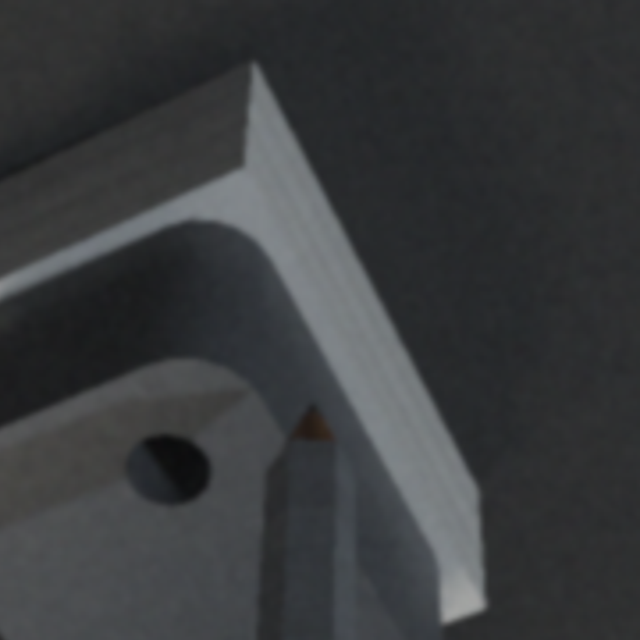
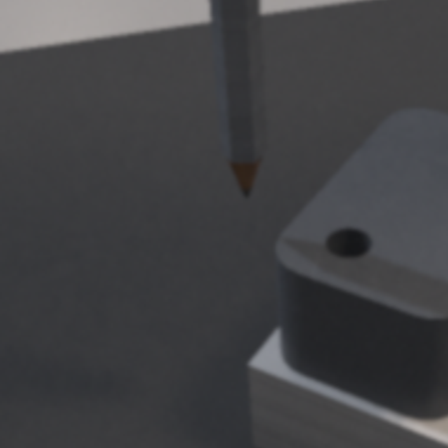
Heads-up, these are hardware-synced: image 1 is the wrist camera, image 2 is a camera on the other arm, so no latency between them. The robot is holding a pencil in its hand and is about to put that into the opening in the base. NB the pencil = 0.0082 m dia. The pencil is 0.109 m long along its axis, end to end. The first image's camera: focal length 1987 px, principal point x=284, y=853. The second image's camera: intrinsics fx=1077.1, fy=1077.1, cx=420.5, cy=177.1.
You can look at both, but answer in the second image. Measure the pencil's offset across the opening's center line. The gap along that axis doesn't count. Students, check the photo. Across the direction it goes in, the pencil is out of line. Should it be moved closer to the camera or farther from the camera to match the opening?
Closer
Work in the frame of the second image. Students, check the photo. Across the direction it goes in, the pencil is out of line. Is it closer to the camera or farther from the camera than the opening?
Farther
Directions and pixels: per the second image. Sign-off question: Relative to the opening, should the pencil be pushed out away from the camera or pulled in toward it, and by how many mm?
In toward the camera, 5.6 mm
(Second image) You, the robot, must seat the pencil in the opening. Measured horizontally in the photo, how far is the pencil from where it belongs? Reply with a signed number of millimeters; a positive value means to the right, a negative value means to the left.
-18.6 mm
